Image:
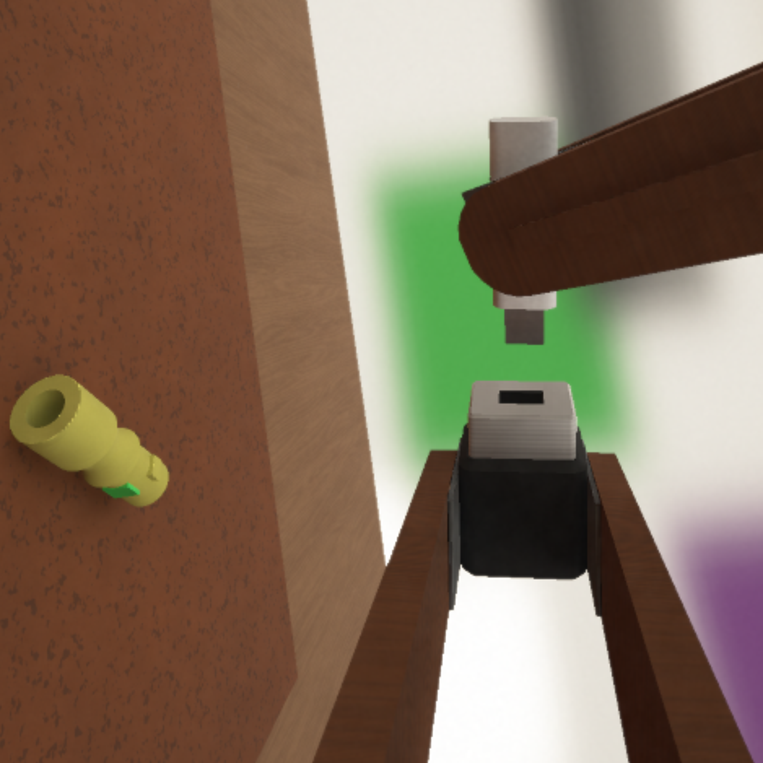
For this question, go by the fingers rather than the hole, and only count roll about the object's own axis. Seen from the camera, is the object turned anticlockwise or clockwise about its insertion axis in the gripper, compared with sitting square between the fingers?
Anticlockwise

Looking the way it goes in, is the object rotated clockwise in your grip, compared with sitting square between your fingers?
No

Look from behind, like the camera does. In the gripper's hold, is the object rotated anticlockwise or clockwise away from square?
It's rotated anticlockwise by 26 degrees.

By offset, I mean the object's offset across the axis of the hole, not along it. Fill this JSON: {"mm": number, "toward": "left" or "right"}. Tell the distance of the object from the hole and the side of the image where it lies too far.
{"mm": 0.6, "toward": "right"}

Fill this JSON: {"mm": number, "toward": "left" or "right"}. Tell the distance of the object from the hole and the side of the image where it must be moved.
{"mm": 0.6, "toward": "left"}

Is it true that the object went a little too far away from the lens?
No

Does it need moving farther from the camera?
Yes.

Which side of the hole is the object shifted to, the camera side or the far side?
The camera side, 3.8 mm.

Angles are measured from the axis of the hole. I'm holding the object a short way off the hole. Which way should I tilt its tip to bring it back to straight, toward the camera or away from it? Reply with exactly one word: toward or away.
toward

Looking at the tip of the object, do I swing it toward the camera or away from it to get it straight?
Toward
